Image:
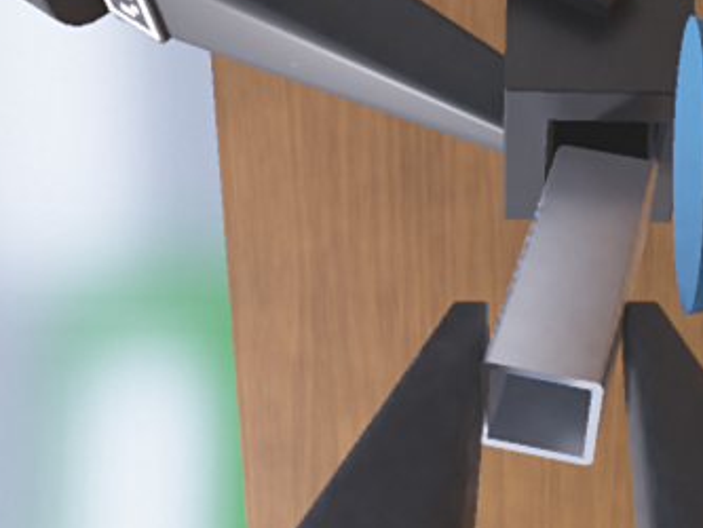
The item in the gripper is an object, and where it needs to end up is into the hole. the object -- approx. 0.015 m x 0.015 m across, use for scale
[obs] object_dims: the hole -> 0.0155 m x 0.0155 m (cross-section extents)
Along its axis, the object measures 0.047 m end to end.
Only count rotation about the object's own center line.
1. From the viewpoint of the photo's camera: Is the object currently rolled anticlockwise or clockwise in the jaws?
clockwise
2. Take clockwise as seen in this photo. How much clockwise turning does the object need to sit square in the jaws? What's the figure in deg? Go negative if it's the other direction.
-4
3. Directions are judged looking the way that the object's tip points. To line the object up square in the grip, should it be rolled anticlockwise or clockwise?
anticlockwise
